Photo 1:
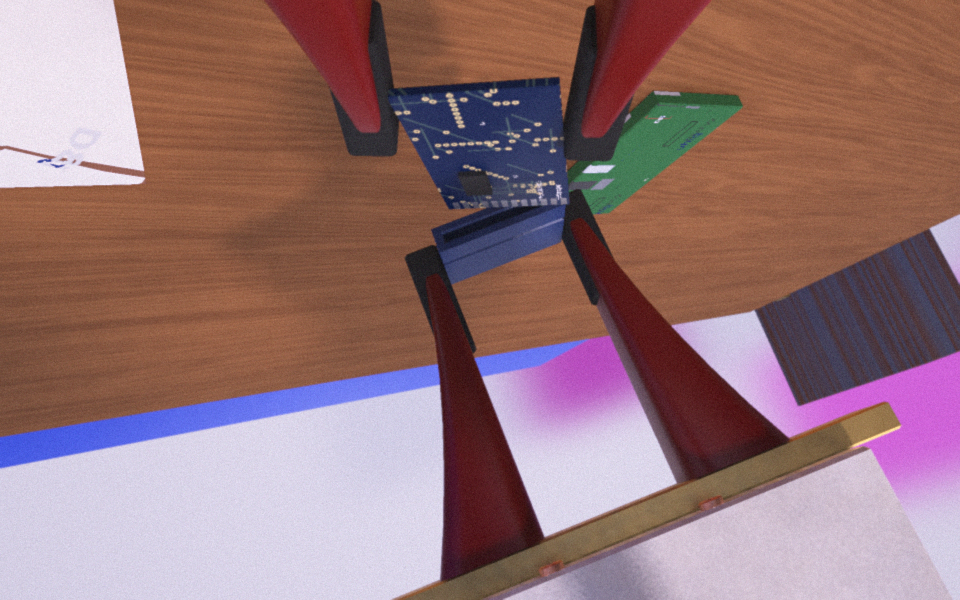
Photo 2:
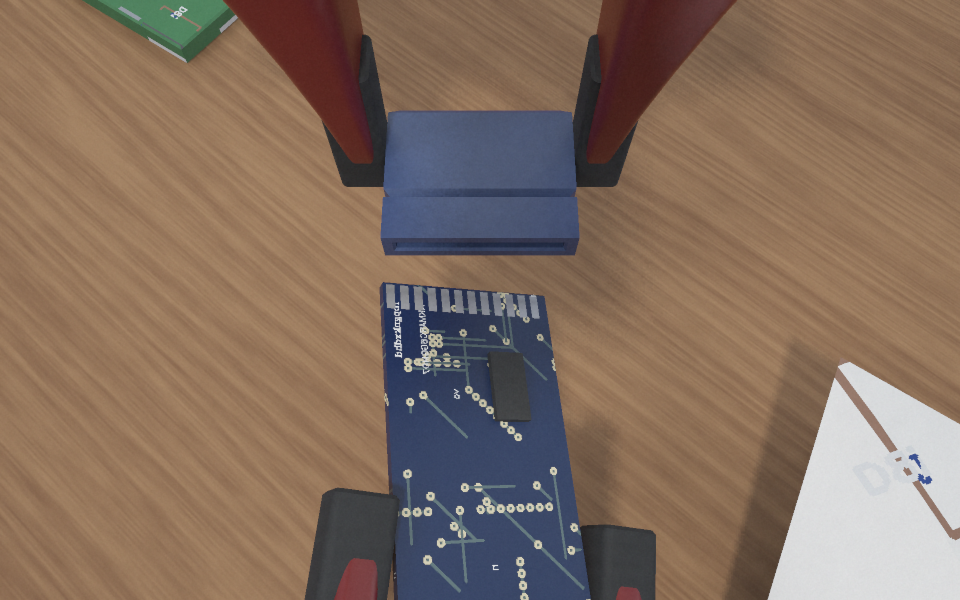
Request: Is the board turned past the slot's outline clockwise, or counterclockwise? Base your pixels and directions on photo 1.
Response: clockwise
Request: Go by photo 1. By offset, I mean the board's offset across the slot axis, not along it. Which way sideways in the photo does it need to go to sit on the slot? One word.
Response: left
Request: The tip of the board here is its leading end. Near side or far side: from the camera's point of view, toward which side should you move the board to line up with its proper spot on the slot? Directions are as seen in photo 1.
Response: Far side
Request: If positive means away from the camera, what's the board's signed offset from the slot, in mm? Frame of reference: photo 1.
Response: -1 mm
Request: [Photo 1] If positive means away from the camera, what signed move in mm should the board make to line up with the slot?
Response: +1 mm
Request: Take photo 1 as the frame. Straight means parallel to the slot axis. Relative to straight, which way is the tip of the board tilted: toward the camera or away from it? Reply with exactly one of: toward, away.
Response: away
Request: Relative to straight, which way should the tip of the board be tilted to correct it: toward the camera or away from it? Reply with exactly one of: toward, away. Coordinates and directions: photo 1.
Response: toward
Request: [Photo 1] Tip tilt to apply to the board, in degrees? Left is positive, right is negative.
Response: +5°
